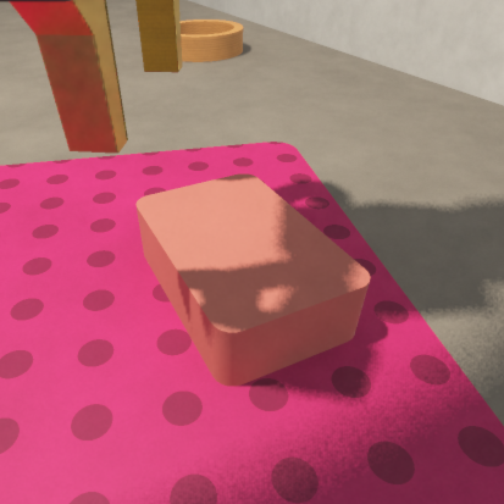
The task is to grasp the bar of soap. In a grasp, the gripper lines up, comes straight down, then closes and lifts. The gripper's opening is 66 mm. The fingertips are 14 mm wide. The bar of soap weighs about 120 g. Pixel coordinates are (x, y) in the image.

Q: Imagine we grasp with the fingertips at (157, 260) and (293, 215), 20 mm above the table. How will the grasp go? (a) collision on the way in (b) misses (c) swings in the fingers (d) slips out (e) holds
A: e
